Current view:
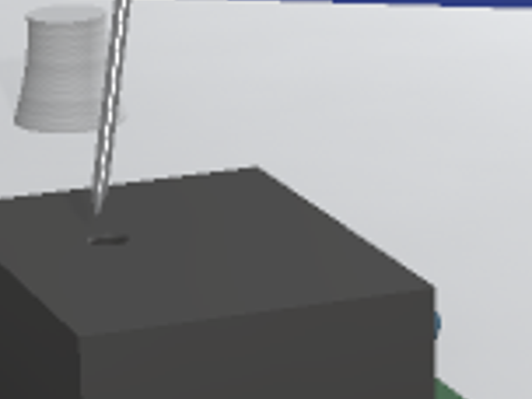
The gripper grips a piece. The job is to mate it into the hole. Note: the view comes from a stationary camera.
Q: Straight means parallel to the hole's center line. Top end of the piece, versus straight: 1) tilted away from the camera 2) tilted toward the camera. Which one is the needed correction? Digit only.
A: 2

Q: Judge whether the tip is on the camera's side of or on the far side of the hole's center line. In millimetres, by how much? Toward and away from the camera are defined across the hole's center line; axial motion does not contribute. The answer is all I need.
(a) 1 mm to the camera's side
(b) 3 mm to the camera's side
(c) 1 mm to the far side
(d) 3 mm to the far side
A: d

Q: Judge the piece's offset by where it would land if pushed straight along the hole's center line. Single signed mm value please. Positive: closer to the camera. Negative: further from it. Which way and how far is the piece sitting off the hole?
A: -3
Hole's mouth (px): (108, 239)
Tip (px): (96, 215)
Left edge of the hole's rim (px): (90, 240)
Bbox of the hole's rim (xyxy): [90, 234, 126, 244]
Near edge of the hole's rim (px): (108, 244)
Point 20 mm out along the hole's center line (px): (103, 96)
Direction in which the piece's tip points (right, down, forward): [-0.12, 0.99, -0.02]
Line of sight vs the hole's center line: 73.6 degrees
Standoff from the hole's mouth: 3 mm
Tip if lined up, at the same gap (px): (107, 221)
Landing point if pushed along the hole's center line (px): (97, 233)
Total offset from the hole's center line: 4 mm
